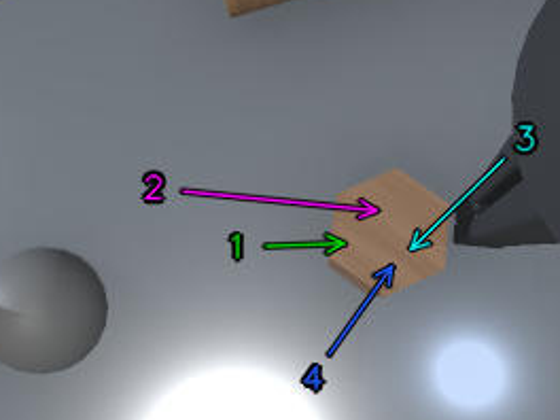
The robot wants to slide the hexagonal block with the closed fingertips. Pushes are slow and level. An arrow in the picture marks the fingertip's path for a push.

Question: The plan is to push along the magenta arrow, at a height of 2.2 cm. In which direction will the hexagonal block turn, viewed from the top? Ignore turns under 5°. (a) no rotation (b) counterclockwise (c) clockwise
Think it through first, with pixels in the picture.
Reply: The push goes from (182, 191) to (376, 210).
In the picture, it goes mostly right.
The center of mass is at (383, 238).
The push's line passes above the center of mass.
Pushing right, above the center of mass, turns it clockwise.
Answer: c
